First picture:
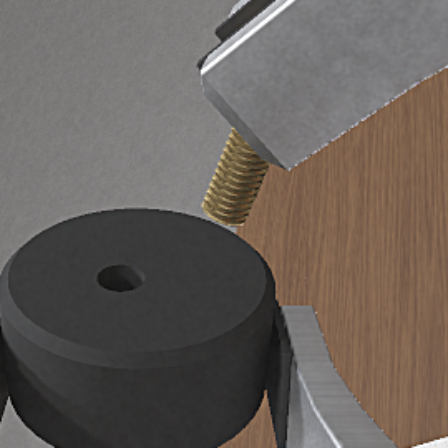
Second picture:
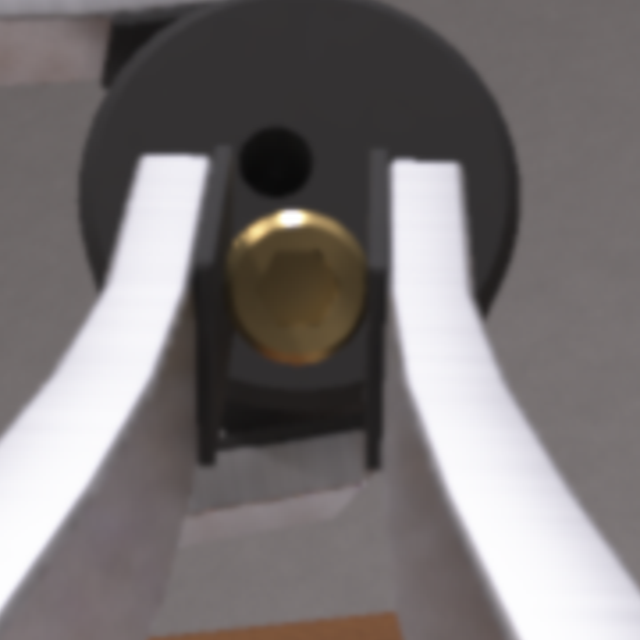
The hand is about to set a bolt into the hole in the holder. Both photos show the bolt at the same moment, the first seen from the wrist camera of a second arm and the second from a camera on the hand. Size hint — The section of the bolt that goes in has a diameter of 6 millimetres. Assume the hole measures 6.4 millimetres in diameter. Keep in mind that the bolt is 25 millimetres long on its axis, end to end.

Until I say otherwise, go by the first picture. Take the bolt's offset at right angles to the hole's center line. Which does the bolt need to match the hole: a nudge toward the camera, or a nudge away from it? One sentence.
It needs a nudge away from the camera.
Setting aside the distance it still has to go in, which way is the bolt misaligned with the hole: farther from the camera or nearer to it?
Nearer
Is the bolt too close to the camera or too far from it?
Too close
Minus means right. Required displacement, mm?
12.9 mm
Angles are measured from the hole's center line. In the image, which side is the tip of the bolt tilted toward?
Left
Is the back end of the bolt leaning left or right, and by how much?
Right, 17°
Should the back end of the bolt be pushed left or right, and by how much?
Left, 17°
